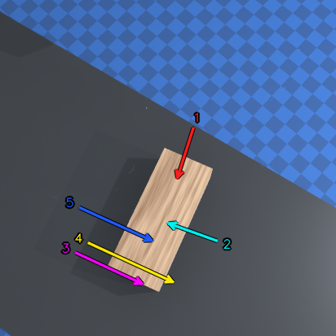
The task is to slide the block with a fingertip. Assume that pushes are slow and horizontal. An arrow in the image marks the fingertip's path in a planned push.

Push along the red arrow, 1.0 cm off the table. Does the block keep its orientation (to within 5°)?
Yes.
